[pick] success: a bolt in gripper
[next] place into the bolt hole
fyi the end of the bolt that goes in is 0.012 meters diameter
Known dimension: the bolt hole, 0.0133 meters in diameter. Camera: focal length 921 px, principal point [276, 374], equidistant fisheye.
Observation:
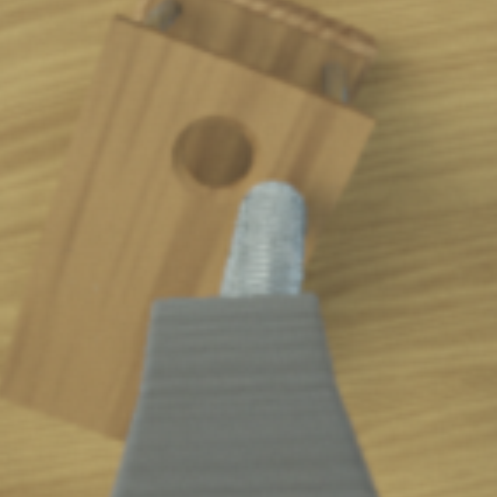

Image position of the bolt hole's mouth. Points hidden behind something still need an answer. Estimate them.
[217, 159]
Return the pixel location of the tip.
[273, 210]
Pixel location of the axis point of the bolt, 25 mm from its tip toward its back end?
[263, 279]
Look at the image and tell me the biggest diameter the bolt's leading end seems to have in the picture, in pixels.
65 px
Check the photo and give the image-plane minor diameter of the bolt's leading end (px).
58 px
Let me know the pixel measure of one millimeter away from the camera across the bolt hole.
5.1
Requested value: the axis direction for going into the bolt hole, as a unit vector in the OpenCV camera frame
[0.05, -0.56, 0.83]
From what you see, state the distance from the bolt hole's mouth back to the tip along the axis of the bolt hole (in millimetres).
8.3 mm
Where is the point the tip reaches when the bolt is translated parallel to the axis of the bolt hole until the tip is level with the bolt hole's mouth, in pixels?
[276, 193]
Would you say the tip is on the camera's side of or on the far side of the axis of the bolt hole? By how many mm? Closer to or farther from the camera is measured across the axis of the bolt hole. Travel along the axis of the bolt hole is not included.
far side, 4.1 mm
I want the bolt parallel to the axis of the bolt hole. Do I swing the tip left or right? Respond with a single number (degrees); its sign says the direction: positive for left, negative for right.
1
